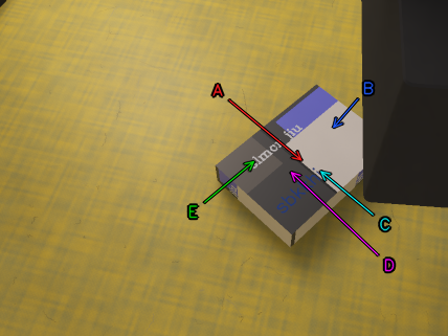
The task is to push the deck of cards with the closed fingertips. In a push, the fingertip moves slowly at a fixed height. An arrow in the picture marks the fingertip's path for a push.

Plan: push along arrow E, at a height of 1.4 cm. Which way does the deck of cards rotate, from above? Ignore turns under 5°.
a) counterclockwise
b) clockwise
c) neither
b
